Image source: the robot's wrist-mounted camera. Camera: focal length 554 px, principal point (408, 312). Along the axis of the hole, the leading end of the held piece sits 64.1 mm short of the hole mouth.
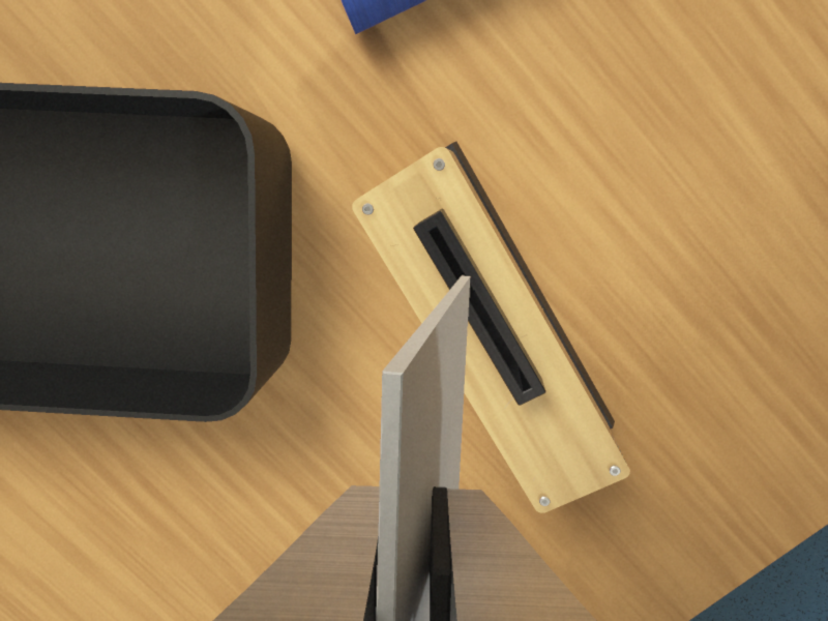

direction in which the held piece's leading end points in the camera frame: [0.19, -0.18, 0.97]
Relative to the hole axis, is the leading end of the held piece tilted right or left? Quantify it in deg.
4° right
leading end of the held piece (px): (459, 406)
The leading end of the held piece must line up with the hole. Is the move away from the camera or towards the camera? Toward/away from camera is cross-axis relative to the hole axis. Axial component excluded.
towards
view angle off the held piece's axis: 21°
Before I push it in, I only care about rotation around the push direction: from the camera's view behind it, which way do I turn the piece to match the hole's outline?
Counterclockwise
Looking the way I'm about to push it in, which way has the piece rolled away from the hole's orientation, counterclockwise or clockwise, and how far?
Clockwise, 33°.
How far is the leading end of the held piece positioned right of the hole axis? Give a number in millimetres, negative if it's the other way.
-5.3
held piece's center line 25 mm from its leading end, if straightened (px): (454, 453)
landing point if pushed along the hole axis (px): (465, 335)
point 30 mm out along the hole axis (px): (481, 335)
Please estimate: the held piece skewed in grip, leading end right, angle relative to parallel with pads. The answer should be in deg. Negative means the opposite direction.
9
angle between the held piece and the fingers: 9°
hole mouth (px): (481, 312)
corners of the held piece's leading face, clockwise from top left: (461, 279), (470, 279), (457, 523), (449, 522)
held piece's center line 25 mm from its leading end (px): (448, 444)
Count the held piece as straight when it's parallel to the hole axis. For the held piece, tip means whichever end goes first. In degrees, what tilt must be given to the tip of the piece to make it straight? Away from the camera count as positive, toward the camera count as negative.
-4°
